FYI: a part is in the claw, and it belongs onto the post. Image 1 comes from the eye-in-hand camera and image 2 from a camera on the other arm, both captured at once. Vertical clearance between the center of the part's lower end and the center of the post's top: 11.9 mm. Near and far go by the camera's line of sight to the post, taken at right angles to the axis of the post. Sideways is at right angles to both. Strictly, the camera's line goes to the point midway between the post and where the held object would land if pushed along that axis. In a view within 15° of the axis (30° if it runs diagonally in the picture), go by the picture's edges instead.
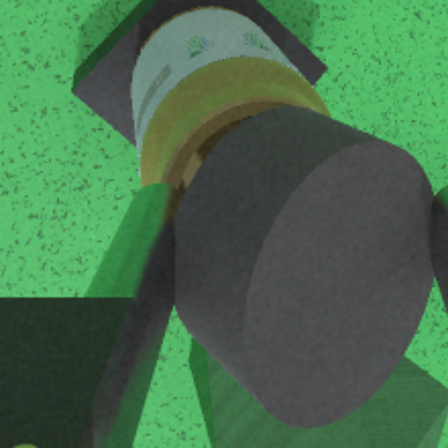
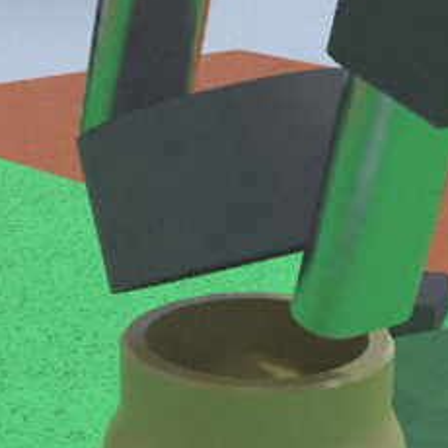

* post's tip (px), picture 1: (258, 195)
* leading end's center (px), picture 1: (270, 224)
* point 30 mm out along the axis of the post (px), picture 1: (295, 278)
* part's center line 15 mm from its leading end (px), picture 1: (322, 258)
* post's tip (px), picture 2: (257, 335)
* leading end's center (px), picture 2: (259, 259)
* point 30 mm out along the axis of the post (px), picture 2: (261, 137)
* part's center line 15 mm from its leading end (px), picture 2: (235, 159)
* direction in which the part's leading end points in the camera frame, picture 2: [0.23, 0.97, -0.07]
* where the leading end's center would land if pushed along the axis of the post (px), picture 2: (257, 335)
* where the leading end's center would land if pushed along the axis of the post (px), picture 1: (257, 195)

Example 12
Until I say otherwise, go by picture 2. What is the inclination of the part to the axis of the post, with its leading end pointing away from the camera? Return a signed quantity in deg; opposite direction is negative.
-19

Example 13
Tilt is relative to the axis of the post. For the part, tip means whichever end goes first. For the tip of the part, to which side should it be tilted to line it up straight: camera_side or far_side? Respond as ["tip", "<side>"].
["tip", "far_side"]

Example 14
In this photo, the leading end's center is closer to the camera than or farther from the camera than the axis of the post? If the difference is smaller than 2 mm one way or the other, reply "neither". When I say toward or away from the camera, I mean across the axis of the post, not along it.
neither

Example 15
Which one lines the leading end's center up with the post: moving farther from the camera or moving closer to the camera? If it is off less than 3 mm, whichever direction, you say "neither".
neither

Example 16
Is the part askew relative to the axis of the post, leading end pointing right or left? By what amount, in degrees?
15 degrees right
